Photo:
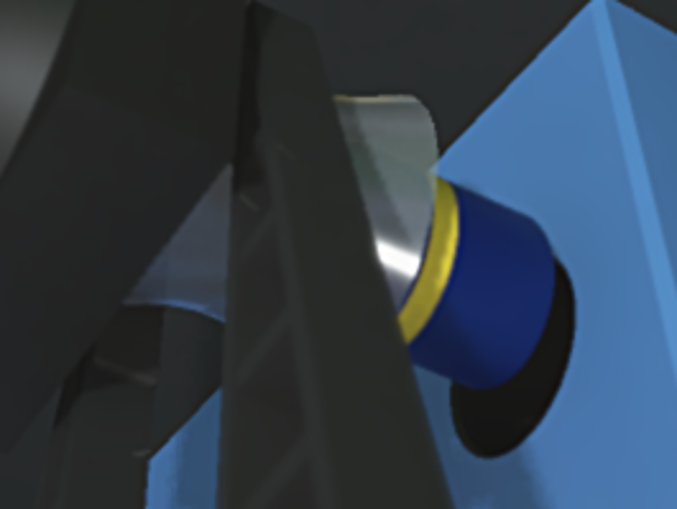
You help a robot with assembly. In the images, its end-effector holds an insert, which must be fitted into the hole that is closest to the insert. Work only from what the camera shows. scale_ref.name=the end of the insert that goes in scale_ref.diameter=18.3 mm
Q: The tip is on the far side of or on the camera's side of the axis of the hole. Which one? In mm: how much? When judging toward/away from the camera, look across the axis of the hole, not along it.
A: Camera's side, 3 mm

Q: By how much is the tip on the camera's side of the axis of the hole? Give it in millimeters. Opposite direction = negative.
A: +3

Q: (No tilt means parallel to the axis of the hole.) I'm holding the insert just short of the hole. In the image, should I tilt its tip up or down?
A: Down

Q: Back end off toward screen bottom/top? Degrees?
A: Toward screen bottom, 3.0°

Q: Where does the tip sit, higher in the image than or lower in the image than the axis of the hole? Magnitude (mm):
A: Higher, 4 mm

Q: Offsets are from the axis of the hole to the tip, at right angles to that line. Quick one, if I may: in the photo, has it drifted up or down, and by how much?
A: Up, 4 mm
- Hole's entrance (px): (510, 351)
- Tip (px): (504, 302)
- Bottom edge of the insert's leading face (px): (476, 384)
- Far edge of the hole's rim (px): (466, 328)
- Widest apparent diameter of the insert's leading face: 171 px
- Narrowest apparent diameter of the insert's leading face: 85 px
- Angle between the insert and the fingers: 90.0 degrees
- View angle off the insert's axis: 60.4 degrees
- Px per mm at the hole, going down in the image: 9.8
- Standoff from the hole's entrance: 4 mm
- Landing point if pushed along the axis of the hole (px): (538, 318)
